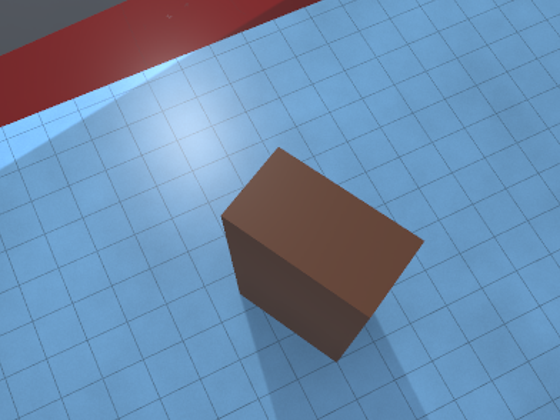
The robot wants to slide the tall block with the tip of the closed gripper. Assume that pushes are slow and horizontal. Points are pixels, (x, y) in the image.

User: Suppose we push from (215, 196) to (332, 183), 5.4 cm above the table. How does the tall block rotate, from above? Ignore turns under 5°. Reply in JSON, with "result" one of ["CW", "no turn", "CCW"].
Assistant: {"result": "CW"}
